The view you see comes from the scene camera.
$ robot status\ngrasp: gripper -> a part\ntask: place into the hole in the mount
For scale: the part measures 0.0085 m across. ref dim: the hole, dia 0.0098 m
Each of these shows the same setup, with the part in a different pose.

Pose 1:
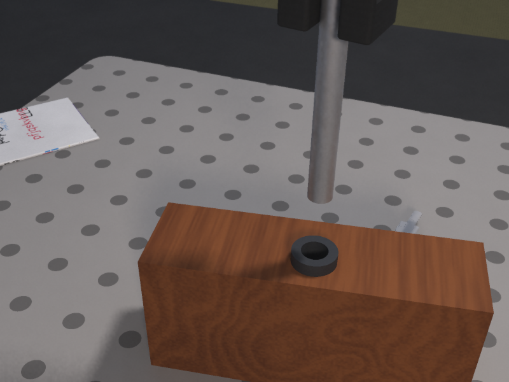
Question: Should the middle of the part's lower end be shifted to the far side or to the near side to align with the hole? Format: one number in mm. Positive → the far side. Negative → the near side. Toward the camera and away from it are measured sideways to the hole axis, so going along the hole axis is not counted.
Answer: 0

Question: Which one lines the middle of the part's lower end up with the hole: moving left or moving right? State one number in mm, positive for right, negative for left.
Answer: 0

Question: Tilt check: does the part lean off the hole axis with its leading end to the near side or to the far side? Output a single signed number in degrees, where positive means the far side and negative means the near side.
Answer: 0

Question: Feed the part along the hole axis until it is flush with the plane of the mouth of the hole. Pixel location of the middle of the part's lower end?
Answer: (315, 250)

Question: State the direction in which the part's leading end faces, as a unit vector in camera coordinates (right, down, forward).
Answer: [-0.01, 0.81, 0.58]

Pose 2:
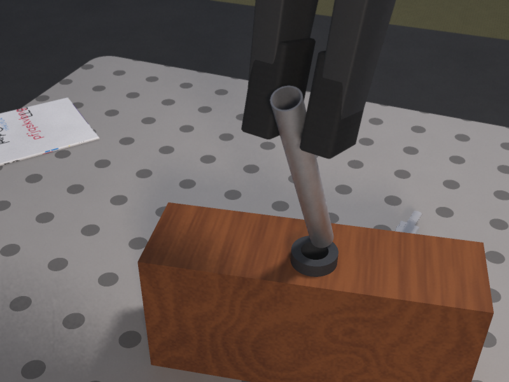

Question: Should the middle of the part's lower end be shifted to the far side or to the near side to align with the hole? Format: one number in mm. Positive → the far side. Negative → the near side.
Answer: -5

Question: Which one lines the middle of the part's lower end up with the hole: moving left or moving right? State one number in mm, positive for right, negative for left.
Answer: -2

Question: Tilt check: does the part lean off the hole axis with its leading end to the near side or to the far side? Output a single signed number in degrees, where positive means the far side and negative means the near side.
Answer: 24

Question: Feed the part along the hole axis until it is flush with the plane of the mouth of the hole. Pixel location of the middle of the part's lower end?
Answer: (321, 241)

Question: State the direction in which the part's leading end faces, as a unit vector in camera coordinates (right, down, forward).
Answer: [0.21, 0.52, 0.83]

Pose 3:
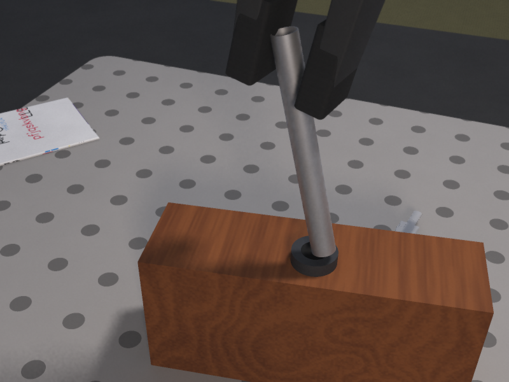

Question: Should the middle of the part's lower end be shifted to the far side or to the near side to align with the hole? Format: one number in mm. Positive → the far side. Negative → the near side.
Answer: 3

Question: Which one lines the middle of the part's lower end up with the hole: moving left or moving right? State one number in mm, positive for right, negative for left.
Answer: -3

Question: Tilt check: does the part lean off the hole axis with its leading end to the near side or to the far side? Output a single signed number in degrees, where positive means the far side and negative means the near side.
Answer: -5

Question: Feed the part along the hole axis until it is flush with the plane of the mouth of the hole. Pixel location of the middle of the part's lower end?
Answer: (323, 257)

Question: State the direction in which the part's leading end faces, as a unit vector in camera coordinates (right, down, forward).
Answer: [0.20, 0.85, 0.48]

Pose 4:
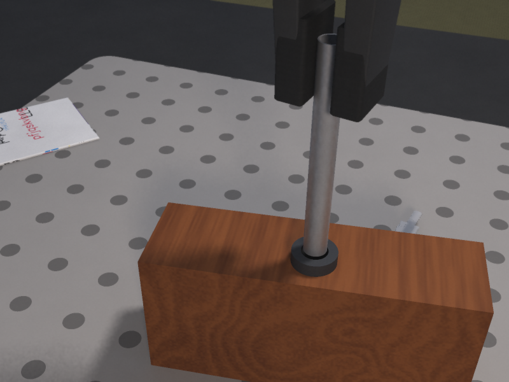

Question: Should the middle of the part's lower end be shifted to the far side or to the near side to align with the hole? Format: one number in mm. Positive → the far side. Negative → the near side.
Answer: 0

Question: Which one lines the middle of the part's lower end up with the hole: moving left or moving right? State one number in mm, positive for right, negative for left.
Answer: 0

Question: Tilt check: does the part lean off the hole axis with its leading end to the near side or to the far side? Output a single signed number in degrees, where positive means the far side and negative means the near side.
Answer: 0

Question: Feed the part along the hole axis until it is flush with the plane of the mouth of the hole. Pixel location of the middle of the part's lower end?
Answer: (314, 250)

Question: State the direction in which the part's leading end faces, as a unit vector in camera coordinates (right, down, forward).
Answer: [-0.01, 0.81, 0.58]

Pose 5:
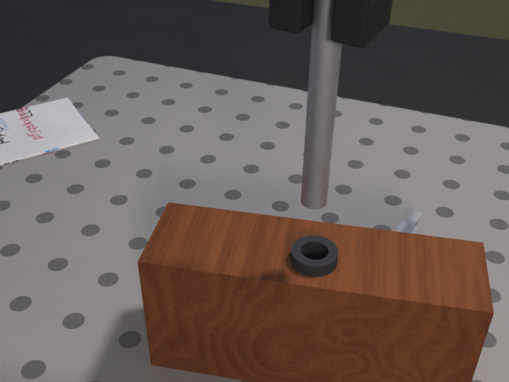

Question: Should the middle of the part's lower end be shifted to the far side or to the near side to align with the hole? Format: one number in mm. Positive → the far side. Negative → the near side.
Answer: 5

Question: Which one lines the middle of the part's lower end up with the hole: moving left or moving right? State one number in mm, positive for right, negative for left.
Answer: 2

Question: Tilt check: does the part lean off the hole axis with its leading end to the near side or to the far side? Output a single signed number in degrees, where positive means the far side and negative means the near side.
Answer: 0

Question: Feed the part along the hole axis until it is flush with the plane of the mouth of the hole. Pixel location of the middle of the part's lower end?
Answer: (309, 259)

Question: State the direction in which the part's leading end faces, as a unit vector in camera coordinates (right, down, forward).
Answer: [-0.01, 0.81, 0.58]

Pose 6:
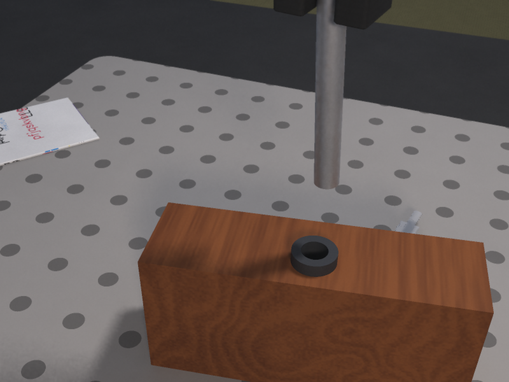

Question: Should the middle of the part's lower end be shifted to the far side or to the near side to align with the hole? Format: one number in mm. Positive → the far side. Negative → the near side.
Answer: -4

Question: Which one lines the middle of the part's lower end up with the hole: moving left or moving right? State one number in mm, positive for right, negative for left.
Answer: -2

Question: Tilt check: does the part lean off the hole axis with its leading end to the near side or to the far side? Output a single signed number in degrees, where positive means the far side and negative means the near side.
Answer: 1

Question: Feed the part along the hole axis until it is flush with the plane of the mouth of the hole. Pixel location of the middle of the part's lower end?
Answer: (320, 243)

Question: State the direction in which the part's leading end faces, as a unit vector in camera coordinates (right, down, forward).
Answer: [0.04, 0.80, 0.60]

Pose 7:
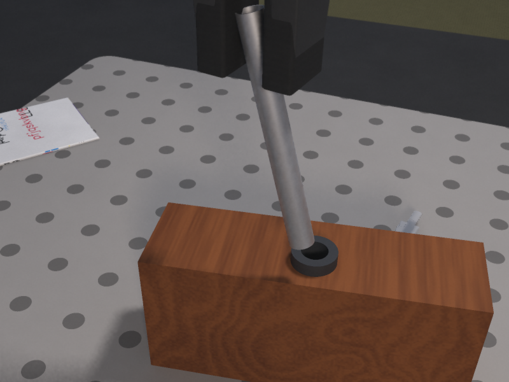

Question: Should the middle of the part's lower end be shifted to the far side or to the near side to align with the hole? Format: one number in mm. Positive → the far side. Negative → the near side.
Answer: 10

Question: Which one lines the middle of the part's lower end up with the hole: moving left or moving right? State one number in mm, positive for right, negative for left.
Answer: 5

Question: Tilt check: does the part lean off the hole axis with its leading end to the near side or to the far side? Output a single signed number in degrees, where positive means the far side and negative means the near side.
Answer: -5

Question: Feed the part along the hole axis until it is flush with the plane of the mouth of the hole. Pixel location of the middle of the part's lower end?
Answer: (300, 269)

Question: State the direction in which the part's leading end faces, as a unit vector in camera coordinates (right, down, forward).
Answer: [0.22, 0.86, 0.47]

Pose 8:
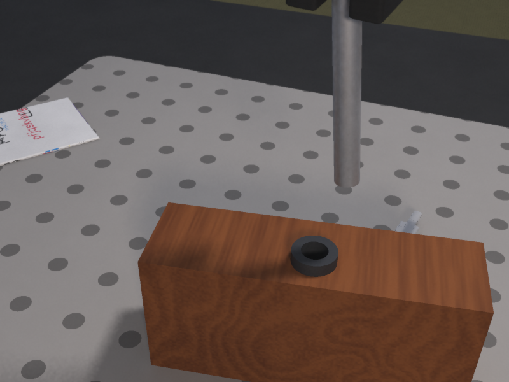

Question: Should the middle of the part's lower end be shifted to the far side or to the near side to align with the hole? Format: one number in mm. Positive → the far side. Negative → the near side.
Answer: -3

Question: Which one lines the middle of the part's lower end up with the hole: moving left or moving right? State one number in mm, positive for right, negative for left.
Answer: -9

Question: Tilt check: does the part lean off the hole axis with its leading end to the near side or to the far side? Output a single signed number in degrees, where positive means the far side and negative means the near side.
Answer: -2

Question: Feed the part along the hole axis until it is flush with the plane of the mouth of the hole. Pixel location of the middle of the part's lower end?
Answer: (339, 247)

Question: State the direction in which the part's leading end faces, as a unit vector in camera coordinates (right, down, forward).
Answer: [0.08, 0.83, 0.55]
